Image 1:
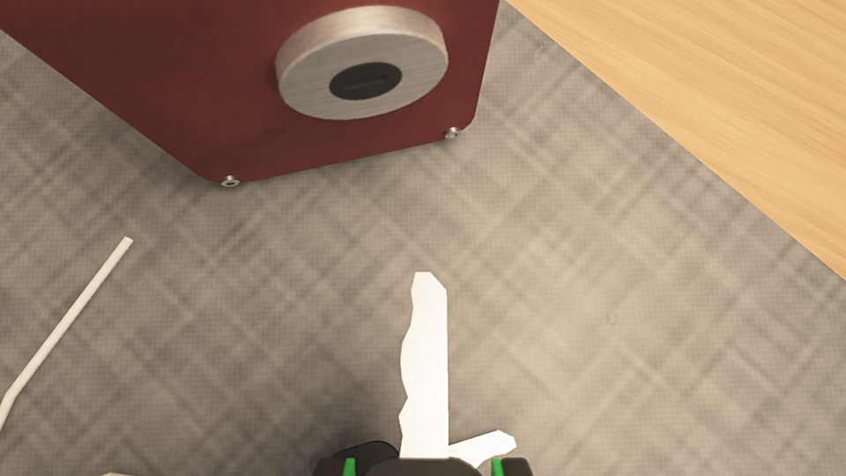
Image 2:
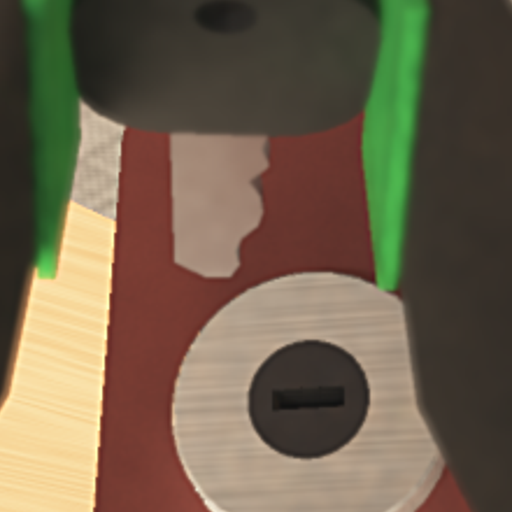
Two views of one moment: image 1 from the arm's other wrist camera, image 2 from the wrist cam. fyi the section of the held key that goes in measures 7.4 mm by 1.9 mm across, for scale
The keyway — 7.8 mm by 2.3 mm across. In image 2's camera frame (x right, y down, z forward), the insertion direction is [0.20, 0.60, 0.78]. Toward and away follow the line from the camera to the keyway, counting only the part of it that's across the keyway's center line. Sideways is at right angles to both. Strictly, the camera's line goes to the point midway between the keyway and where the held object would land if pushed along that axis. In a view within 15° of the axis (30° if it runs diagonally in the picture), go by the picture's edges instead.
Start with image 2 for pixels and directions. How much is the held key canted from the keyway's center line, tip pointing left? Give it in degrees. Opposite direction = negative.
10
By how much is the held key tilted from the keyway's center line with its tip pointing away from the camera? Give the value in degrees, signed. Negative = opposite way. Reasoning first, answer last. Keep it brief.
Tip at [217, 266]
30 mm back along its center line: [223, 102]
If it were straight, that would be at [131, 75]
The difference has a component of 54.1 px towards the camera
At about 11.33 px/mm, that's 54.1 / 11.33 = 4.8 mm
Its tail end leans asin(4.8 / 30) = 9° that way, so its tip points away from the camera
So: 9
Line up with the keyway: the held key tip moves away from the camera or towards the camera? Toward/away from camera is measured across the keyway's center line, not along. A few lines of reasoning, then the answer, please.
Image 2: tip at [217, 266], keyway at [308, 398]
Image 1: tip at [423, 273], keyway at [365, 82]
Let g be the gap along the axis, d the offset away from image 2's camera, and s the offset to the right in image 2
s ≈ -3.0 mm
In image 2 it looks 13.3 mm out along the axis: 0.4 g + 0.92 d + 0.02 s = 13.3
In image 1 it looks 31.0 mm out along the axis: 0.89 g + 0.43 d + 0.17 s = 31.0
Solving: g = 35.9 mm, d = -1.1 mm
So: away
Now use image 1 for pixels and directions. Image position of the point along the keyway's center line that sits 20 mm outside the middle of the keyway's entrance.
[389, 187]
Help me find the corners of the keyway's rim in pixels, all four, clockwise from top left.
[343, 83], [386, 74], [387, 80], [345, 89]
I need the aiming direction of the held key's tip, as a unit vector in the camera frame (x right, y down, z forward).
[0.00, -0.96, 0.27]
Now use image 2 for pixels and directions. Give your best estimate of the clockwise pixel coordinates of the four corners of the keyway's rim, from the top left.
[272, 389], [343, 385], [344, 406], [272, 410]
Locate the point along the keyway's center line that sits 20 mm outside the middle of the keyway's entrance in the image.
[275, 318]
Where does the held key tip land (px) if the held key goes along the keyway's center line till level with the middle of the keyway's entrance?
[287, 420]
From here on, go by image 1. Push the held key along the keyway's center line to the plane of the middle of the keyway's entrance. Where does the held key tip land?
[377, 73]
